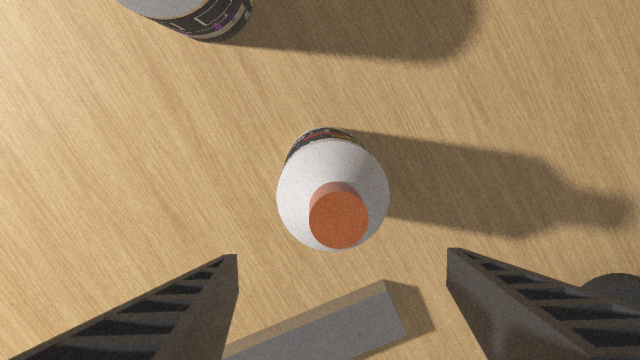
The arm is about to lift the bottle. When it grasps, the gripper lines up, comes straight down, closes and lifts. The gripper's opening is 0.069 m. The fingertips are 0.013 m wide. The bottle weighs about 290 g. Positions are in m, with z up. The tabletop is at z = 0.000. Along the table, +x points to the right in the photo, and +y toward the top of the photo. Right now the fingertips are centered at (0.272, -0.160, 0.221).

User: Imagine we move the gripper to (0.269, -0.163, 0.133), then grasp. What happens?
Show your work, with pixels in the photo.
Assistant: Open fingertips: (256, 212) and (389, 208)
Their height above the table: 0.133 m
Way in: clear.
The fingers overlap it by 0.025 m from their tips.
Width at the pads: 0.028 m
Once gripped, the pads press on it head-on.
Weight: about 290 g
Center of mass: (329, 181), 0.001 m horizontally from the middle of where it's gripped
The pads can hold that.
Answer: It's held firmly, and lifts cleanly.
